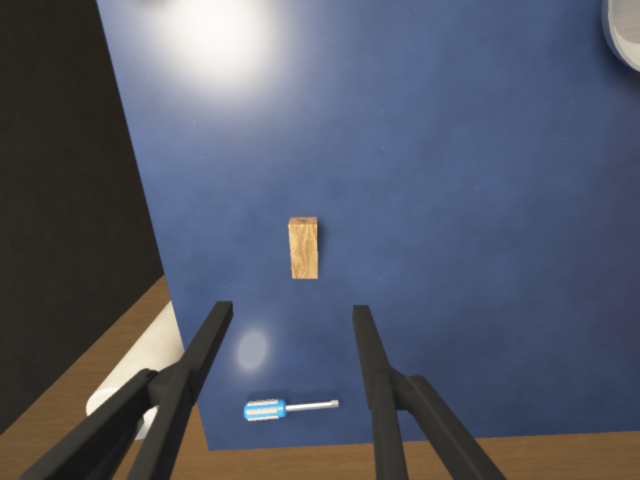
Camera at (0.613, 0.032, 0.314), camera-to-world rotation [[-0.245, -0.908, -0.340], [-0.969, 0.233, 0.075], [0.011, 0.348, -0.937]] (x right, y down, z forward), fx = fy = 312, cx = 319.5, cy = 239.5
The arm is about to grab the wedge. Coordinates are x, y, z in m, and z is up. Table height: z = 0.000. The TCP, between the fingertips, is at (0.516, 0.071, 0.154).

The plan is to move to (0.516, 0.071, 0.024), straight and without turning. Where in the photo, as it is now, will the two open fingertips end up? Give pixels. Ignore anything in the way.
(266, 235) and (338, 237)

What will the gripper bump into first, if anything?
Nothing
